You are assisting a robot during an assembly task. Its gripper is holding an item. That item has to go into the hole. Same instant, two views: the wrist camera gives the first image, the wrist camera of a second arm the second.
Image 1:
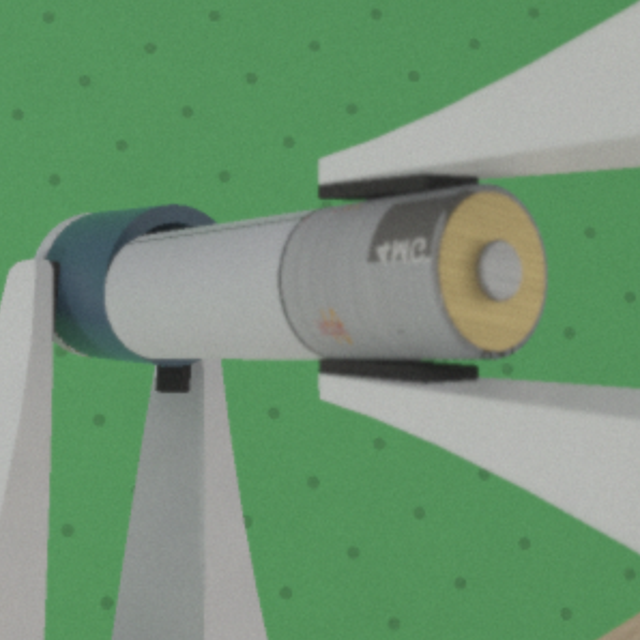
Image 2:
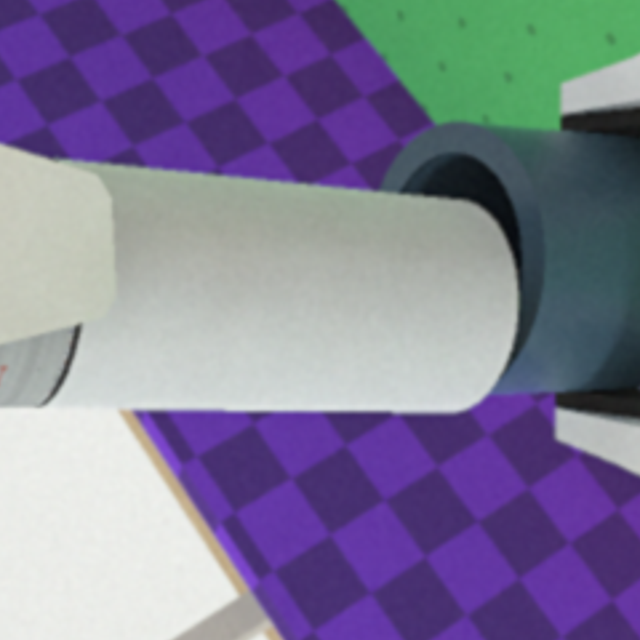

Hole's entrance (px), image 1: (176, 285)
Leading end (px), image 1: (156, 296)
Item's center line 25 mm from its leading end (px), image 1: (251, 289)
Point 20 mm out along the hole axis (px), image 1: (245, 285)
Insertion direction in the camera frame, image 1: [-0.51, -0.01, 0.86]
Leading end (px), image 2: (453, 305)
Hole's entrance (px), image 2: (448, 258)
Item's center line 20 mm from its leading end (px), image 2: (279, 296)
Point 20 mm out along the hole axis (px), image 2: (284, 255)
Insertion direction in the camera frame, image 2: [0.82, 0.02, 0.57]
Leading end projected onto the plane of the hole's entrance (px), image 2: (464, 305)
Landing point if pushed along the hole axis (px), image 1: (151, 296)
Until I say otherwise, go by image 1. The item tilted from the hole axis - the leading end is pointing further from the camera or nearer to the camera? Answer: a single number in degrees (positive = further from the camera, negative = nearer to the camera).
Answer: -3
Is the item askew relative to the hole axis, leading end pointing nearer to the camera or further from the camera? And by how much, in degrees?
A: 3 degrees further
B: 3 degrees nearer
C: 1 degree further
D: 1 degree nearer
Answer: B
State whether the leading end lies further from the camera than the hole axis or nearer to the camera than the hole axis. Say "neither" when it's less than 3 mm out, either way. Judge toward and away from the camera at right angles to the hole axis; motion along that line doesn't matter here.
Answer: Nearer
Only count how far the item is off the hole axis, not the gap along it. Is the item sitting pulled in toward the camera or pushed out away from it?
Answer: Pulled in toward the camera, 4.9 mm.
